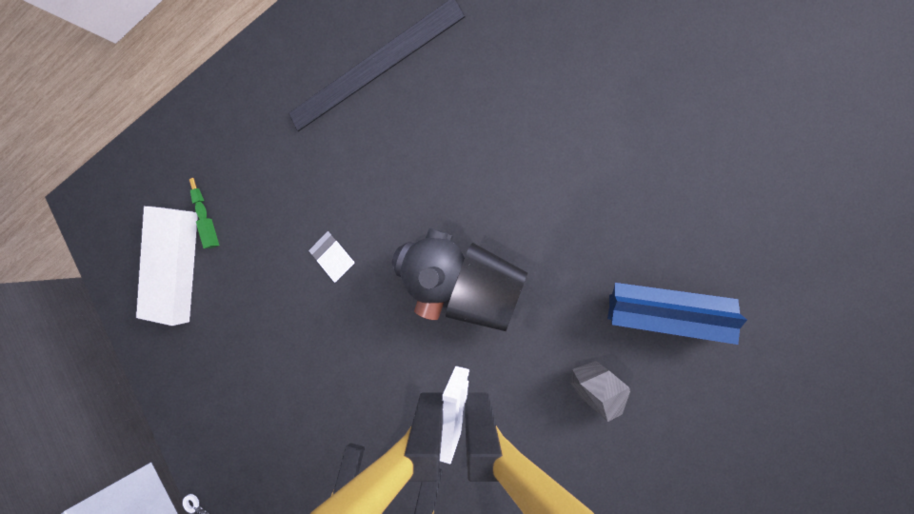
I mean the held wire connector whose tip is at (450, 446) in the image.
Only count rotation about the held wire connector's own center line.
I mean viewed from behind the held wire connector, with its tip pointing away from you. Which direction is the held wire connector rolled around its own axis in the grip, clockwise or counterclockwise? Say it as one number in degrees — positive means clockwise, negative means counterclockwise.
+15
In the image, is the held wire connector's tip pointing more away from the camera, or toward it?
away
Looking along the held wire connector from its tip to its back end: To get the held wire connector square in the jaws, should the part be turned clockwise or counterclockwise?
clockwise
